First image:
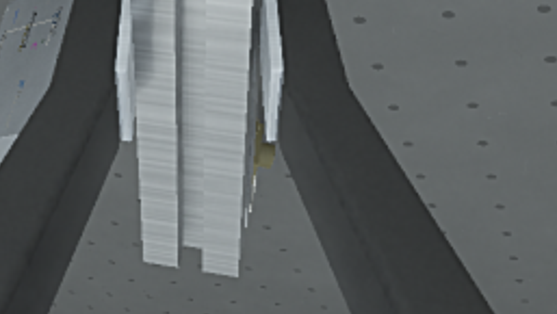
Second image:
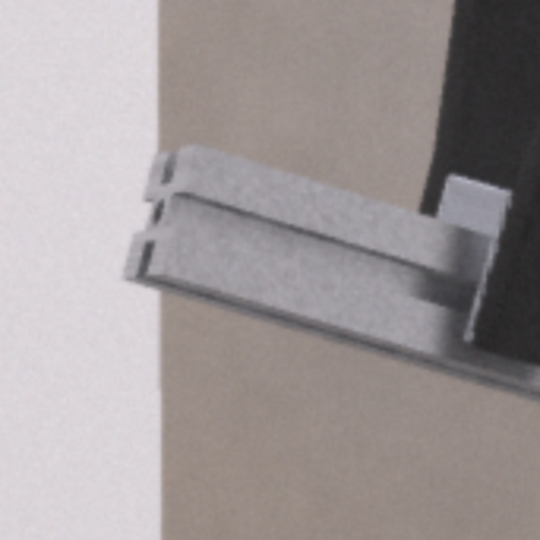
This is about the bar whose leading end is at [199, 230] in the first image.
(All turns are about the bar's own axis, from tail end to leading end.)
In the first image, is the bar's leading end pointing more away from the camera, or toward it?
Away
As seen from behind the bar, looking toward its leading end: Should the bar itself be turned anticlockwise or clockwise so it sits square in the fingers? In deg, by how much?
Anticlockwise, 10.4°
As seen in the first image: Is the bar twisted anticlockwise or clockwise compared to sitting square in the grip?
Clockwise
